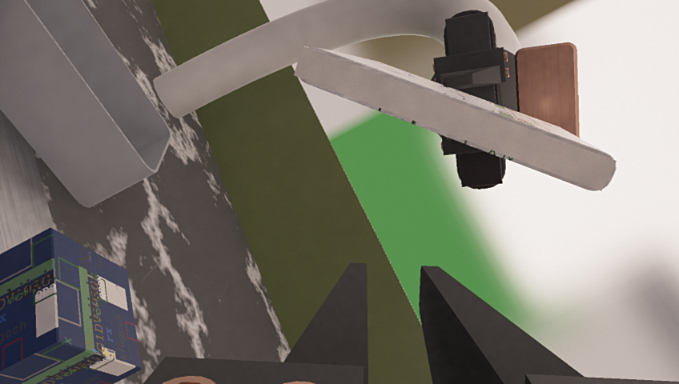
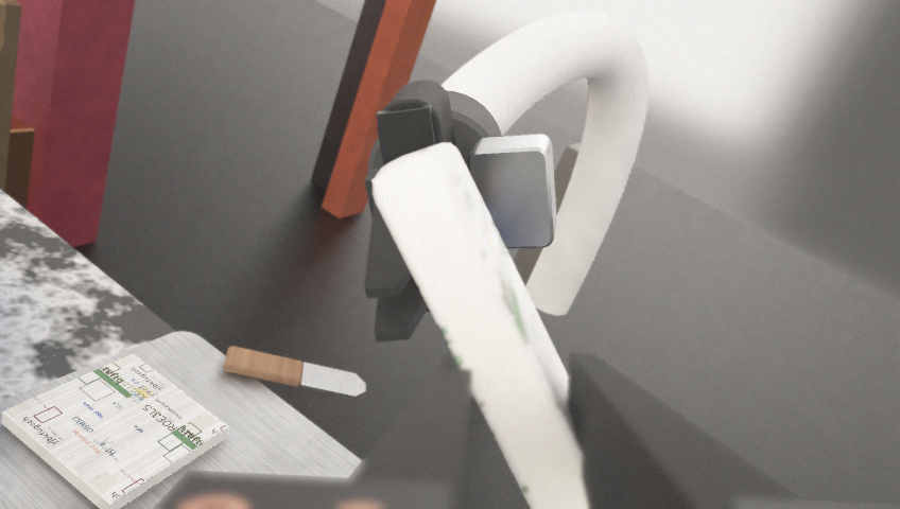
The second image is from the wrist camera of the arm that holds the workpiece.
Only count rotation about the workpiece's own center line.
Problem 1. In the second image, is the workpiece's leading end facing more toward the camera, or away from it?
away
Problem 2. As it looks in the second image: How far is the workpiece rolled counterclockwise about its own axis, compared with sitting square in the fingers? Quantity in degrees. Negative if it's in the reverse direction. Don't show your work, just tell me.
28
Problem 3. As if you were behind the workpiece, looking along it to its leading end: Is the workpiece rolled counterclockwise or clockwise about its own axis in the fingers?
counterclockwise
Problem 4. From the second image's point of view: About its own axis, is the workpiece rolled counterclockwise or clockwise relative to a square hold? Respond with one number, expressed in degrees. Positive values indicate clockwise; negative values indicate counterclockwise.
-28
